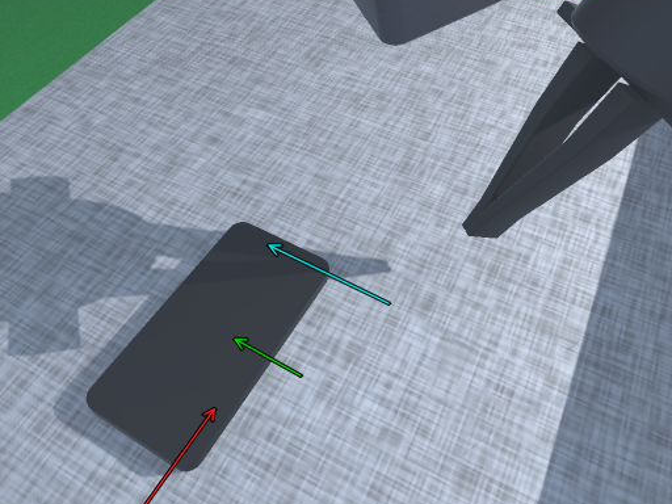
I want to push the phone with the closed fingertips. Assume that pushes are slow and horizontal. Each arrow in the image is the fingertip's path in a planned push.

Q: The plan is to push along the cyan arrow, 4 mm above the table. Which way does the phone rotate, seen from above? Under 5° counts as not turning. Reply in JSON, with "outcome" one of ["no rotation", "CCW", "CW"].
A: {"outcome": "CCW"}
